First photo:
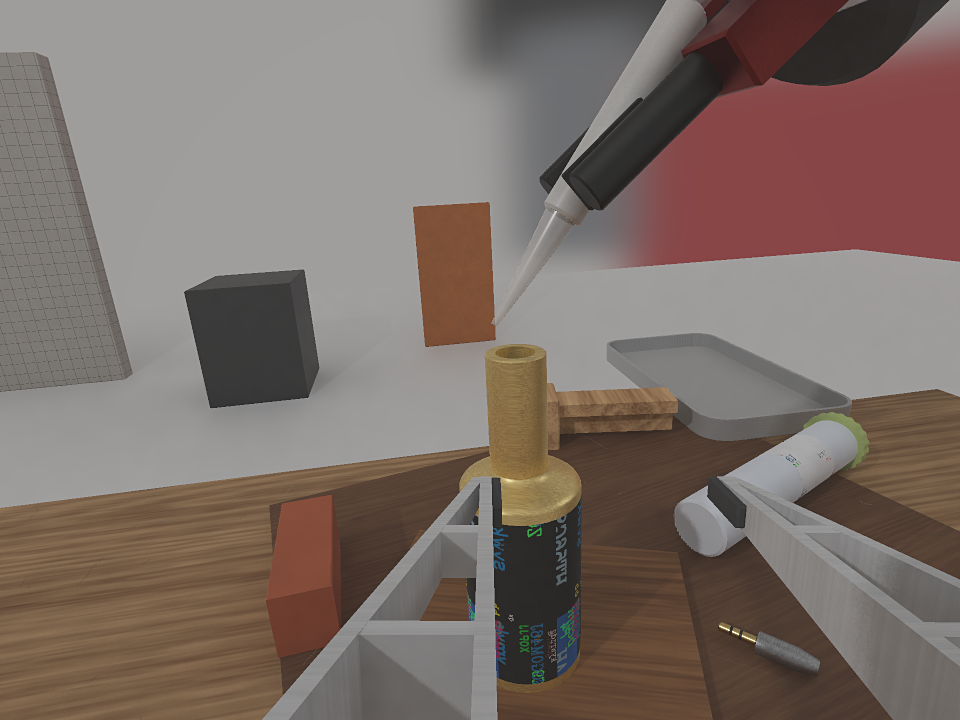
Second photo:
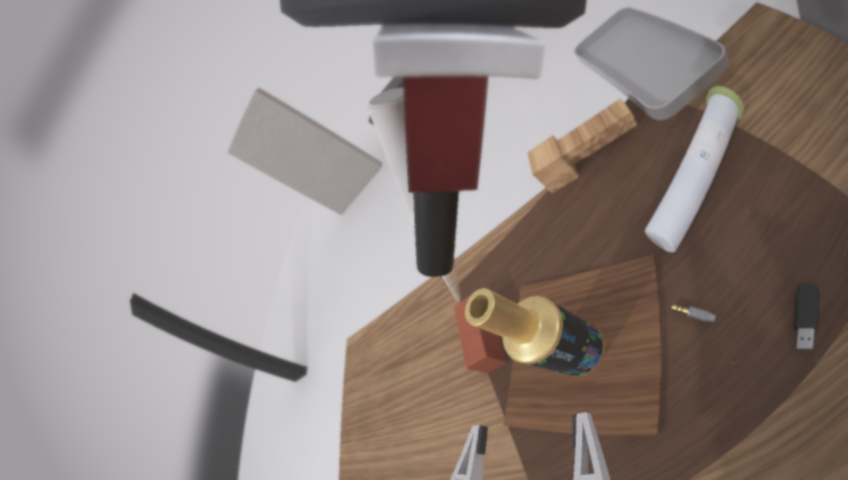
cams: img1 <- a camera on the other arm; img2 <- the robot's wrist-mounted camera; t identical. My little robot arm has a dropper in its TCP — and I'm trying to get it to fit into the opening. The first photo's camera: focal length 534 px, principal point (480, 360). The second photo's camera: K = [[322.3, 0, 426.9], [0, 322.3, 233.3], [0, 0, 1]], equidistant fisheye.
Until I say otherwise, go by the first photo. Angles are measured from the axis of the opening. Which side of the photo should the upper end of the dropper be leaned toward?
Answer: The left.
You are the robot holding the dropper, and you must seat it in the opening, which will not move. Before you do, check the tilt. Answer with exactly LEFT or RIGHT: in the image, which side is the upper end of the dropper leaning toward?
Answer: RIGHT
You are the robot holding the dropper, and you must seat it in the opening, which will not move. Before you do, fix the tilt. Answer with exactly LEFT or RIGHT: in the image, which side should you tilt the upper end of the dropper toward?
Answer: LEFT
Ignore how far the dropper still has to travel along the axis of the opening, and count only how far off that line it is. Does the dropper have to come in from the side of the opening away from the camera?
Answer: Yes
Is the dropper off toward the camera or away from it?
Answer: away
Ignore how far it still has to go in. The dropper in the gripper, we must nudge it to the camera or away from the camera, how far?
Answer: To the camera, 3.3 mm.
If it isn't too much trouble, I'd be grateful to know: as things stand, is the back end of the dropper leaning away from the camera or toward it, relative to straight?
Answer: Away
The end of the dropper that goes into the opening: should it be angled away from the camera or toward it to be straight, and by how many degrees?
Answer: Away from the camera, 8°
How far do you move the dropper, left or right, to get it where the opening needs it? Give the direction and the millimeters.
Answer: 6.5 mm right
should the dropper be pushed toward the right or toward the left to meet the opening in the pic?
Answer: toward the right
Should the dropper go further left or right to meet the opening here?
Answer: right
